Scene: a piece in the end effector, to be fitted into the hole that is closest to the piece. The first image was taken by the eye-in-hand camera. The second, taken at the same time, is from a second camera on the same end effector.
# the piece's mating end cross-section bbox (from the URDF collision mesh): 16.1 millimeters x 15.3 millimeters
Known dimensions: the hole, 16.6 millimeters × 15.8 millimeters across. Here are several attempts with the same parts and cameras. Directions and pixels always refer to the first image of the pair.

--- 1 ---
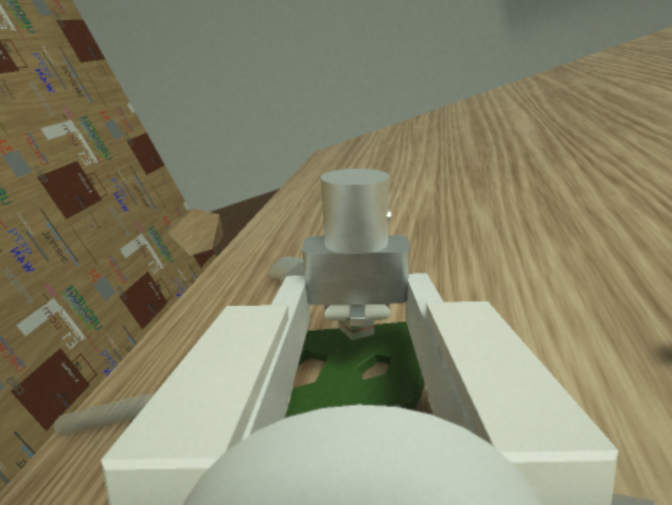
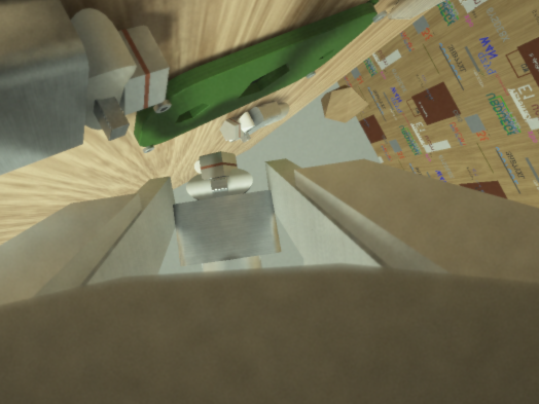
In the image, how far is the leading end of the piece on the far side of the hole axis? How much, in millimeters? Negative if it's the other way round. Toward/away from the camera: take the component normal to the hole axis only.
1.7
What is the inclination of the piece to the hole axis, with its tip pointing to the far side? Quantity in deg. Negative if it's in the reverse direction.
14
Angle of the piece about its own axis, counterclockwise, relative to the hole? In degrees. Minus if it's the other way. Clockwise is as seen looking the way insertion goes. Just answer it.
19
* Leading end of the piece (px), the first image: x=357, y=327
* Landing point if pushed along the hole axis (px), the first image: x=373, y=363

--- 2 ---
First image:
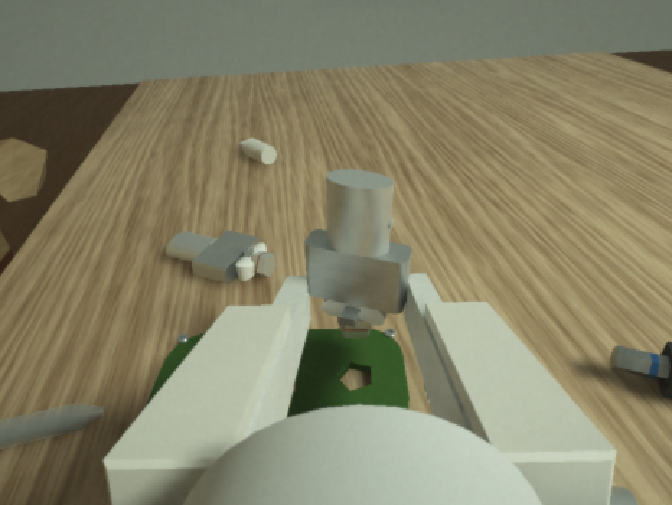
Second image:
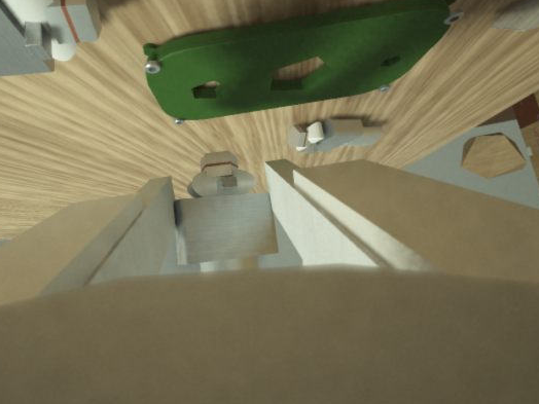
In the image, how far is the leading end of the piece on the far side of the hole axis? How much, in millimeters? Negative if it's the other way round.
2.1
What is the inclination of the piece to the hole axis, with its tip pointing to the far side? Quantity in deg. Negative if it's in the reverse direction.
0
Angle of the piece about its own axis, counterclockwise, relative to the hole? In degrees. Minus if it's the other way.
-18
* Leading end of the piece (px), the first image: x=355, y=327
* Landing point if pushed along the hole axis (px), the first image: x=356, y=371

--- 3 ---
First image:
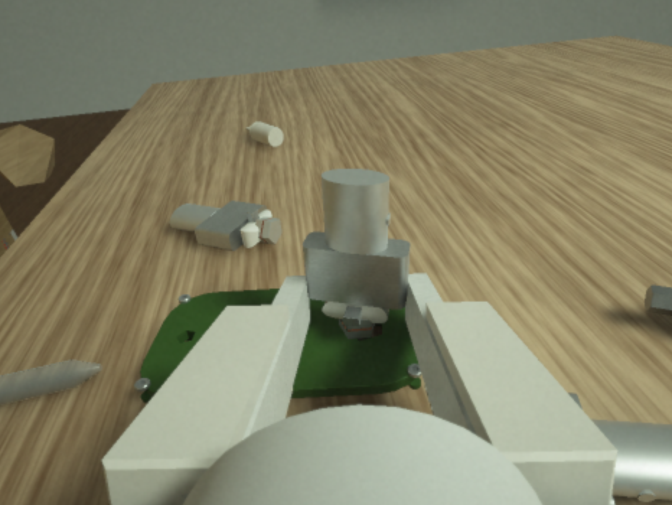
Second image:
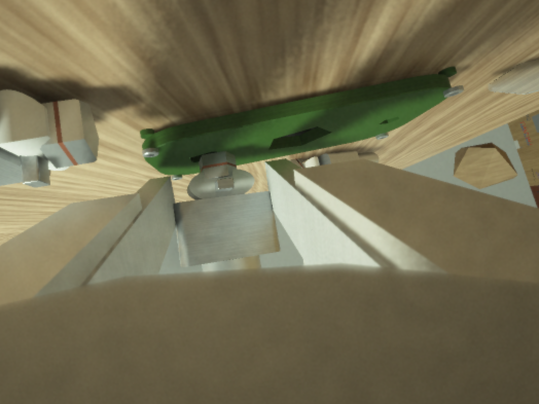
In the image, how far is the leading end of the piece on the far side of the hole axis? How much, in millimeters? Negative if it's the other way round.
-0.9
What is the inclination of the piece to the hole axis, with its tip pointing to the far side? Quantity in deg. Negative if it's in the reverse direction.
0
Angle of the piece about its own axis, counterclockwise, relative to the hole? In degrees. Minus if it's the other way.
-13
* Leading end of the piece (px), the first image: x=357, y=327
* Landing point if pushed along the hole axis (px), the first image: x=357, y=328

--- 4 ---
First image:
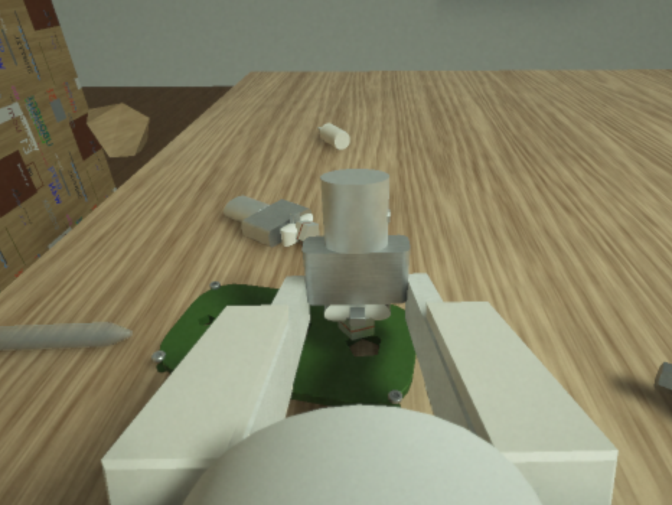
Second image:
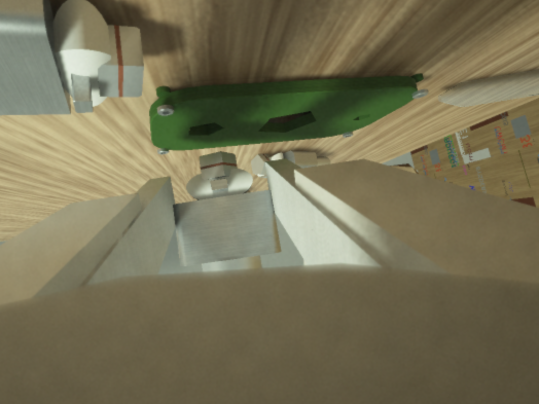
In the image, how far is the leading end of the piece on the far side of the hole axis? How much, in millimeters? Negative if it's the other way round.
-3.7
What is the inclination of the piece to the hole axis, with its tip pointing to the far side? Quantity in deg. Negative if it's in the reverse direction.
0
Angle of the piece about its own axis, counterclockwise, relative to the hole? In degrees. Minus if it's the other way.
13
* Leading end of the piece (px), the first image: x=357, y=327
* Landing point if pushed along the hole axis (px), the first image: x=358, y=350
